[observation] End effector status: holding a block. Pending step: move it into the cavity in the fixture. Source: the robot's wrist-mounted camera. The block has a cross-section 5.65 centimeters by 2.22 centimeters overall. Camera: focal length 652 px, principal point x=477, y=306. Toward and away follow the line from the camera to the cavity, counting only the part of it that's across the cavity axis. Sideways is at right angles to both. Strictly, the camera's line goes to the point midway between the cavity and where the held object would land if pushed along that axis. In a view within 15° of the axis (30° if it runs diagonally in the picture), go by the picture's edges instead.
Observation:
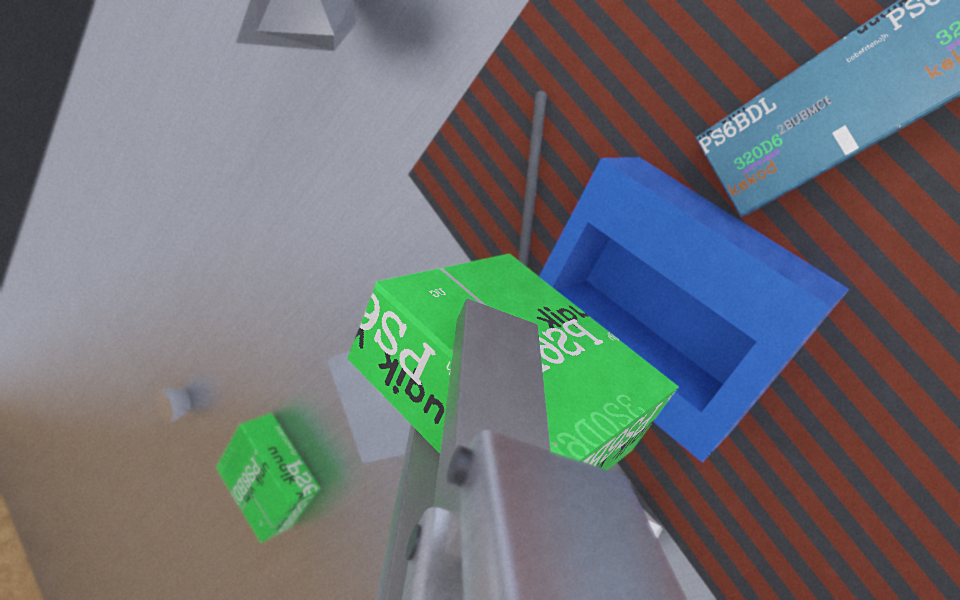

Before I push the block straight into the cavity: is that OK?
Yes. It's lined up and straight, so guide it straight in.
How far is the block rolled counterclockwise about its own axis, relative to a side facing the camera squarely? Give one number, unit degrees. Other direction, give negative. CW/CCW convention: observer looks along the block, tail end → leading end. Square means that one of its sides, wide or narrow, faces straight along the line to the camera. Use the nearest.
29.5
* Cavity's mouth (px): x=643, y=314
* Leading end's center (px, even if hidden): x=570, y=347
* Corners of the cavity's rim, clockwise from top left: x=587, y=221, x=756, y=341, x=701, y=412, x=549, y=292
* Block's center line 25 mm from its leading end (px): x=517, y=372
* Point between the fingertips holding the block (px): x=472, y=371
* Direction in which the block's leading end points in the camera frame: [0.61, -0.18, 0.77]
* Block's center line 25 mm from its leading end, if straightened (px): x=516, y=372
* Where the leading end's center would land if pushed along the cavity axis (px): x=639, y=315
